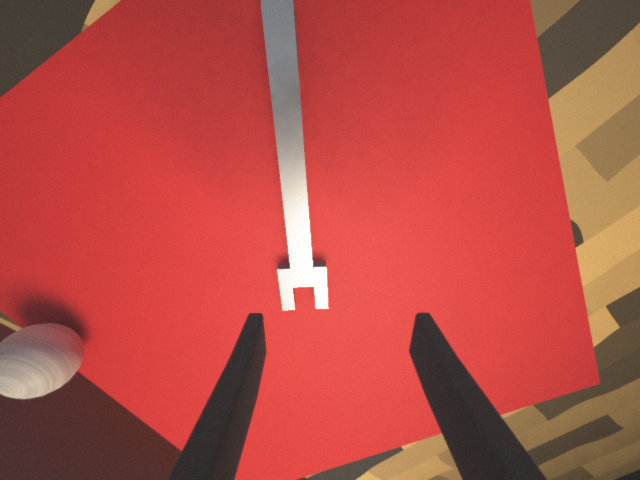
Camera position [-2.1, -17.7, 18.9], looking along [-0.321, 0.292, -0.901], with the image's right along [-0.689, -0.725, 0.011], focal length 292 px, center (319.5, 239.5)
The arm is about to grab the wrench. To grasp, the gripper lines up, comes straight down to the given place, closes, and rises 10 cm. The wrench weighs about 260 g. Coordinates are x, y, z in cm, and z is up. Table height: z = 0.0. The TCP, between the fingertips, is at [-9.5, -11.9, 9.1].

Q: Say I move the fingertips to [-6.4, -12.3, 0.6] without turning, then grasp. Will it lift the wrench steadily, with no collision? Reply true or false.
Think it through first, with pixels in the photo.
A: Open fingertips: [253, 213] and [351, 213]
Their height above the table: 0.6 cm
Way in: clear.
The fingers overlap it by 0.4 cm from their tips.
Width at the pads: 1.6 cm
Once gripped, the pads press on it head-on.
Weight: about 260 g
Center of mass: [295, 198], 1.0 cm horizontally from the middle of where it's gripped
The pads can hold that.
Answer: true
